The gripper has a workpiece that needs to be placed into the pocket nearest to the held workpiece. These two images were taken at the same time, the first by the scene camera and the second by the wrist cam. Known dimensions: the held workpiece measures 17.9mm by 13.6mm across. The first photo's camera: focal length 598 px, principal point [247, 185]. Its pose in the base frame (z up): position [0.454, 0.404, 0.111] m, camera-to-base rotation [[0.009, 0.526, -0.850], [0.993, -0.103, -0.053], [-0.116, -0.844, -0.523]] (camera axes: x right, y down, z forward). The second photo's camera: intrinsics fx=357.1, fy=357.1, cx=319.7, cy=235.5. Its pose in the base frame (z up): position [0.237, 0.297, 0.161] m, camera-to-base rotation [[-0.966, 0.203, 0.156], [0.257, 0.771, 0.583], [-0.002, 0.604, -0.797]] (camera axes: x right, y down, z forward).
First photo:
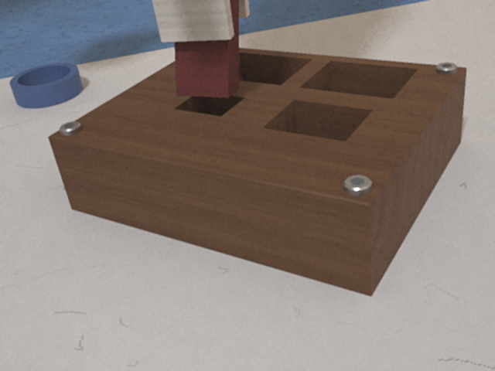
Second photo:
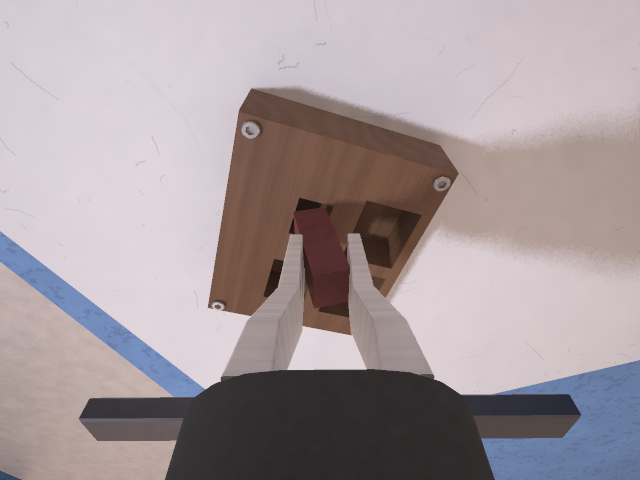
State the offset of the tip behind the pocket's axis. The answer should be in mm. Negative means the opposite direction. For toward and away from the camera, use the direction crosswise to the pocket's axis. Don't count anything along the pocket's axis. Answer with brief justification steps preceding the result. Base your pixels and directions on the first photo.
The first photo: tip at [208, 93], pocket at [209, 103]
The second photo: tip at [309, 225], pocket at [310, 220]
Let g be the gap along the axis, d the offset away from the first photo's camera, and s the offset to the right in the first photo
s ≈ 0.2 mm
In the first photo it looks 3.5 mm out along the axis: 0.92 g + 0.4 d = 3.5
In the second photo it looks -0.2 mm across the axis (right is positive): 0.91 d + 0.41 s = -0.2
Solving: g = 3.9 mm, d = -0.3 mm
So: -0.3

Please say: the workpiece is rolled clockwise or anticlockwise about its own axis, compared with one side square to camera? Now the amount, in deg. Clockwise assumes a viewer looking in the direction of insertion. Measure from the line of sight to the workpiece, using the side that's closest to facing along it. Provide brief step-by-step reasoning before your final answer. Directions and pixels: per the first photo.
Across its tip, its midline runs from [183, 91] to [233, 94]
Square to the camera, that would run from [181, 93] to [234, 92]
So it's rolled about 18° clockwise
So: Clockwise, 18°

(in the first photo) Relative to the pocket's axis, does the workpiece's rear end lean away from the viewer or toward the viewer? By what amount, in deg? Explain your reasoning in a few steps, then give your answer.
If it were straight, the workpiece would be seen about 68° from end-on
It's seen about 79° from end-on
Its rear end leans 79 - 68 = 11° away from the viewer, so its tip points toward the viewer
So: Away, 11°

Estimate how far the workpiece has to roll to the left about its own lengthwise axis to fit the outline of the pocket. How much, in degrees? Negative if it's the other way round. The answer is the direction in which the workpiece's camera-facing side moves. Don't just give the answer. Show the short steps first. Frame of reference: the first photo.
Across its tip, its midline runs from [183, 91] to [233, 94]
Matched to the pocket, that would run from [187, 90] to [230, 95]
So it's rolled about 18° to the right
So: 18

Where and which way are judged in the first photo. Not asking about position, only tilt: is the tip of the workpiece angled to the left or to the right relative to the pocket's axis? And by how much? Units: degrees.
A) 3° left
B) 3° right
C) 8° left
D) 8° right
C

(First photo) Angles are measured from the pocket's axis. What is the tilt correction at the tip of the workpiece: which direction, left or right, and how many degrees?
Right, 8°
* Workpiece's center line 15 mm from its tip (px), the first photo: [207, 47]
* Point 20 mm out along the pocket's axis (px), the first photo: [200, 46]
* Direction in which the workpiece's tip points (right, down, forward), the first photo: [0.00, 0.94, 0.33]
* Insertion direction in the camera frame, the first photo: [0.12, 0.84, 0.52]
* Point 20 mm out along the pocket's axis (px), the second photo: [309, 248]
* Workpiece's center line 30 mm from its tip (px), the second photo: [326, 274]
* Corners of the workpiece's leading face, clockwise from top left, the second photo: [293, 211], [324, 206], [324, 238], [295, 243]
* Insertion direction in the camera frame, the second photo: [0.00, -0.60, 0.80]
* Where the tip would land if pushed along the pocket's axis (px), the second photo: [309, 220]
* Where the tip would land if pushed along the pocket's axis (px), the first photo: [210, 103]
